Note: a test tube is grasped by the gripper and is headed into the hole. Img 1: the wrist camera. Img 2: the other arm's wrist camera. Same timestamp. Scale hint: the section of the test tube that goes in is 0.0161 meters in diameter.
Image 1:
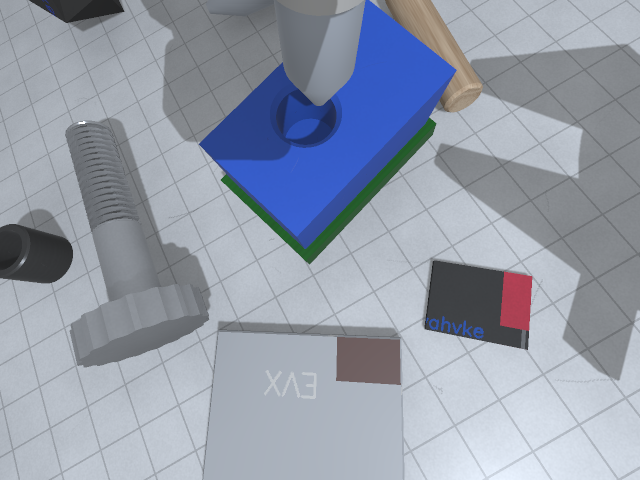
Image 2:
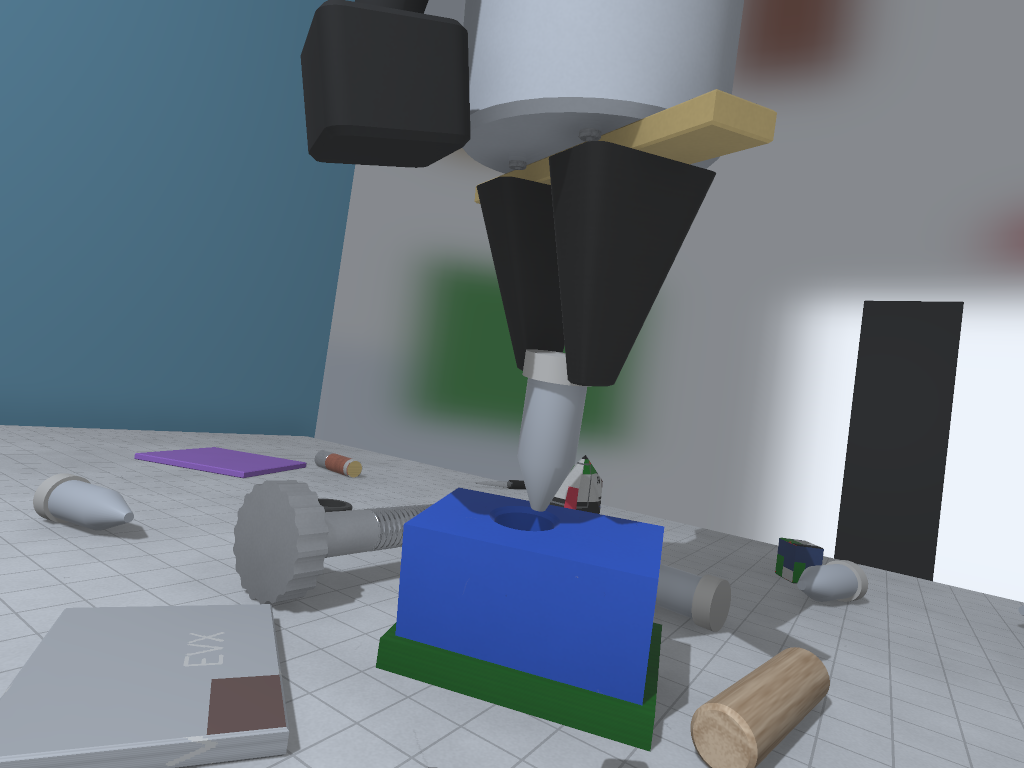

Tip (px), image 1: (318, 99)
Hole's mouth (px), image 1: (305, 113)
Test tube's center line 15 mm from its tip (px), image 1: (319, 59)
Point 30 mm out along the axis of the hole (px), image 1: (294, 30)
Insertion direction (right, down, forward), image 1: [0.03, 0.14, 0.99]
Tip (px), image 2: (538, 508)
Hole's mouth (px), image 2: (524, 517)
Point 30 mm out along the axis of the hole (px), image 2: (535, 413)
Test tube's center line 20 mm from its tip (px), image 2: (548, 439)
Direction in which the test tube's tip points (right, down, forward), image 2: [-0.14, 0.98, 0.13]
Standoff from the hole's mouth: 4 mm
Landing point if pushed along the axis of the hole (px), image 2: (536, 522)
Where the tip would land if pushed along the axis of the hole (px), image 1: (319, 106)
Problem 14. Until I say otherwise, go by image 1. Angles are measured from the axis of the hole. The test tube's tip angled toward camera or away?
toward
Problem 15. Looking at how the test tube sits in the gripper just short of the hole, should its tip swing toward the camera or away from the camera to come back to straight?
Its tip should swing 1.5° away from the camera.
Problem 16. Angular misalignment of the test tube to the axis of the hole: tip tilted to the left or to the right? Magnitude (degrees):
2.4° left
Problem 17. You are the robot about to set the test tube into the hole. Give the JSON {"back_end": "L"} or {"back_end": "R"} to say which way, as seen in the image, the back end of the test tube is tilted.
{"back_end": "R"}
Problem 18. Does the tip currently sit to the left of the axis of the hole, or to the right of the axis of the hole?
Right
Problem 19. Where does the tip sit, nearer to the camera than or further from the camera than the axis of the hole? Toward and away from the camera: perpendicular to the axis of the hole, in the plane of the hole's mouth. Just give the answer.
Further
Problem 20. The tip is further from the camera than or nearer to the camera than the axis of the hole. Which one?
Further
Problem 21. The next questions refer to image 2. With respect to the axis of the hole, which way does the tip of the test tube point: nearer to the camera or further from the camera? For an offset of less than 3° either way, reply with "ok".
ok
